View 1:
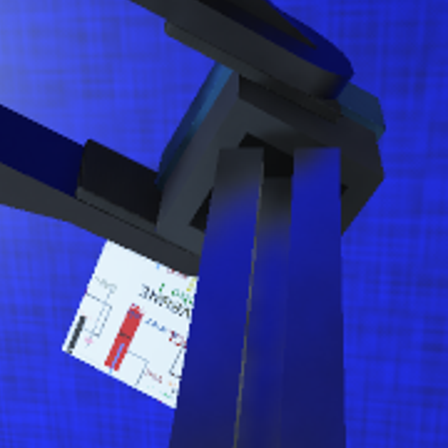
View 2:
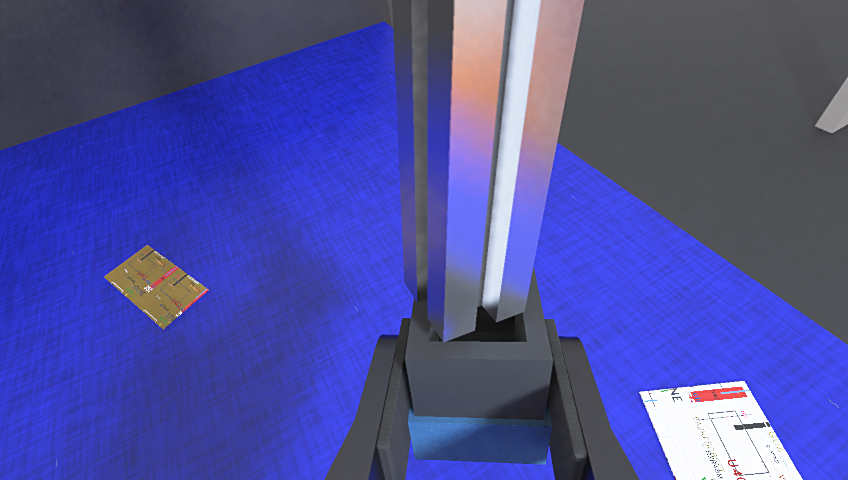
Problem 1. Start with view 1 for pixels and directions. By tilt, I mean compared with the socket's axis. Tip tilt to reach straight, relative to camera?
4° away from the camera.

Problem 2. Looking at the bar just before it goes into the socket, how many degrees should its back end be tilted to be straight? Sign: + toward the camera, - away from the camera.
+4°

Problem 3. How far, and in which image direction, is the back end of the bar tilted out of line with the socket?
2° to the left

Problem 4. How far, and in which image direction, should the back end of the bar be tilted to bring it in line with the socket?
2° to the right

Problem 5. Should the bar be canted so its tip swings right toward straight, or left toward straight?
Left

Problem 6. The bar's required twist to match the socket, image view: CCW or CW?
CW

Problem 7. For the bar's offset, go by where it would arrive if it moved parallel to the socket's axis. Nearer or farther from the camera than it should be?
nearer

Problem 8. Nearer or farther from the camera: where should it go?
farther

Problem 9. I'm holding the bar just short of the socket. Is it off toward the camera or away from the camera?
It's off toward the camera.

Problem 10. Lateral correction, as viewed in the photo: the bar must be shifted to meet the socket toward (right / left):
Left
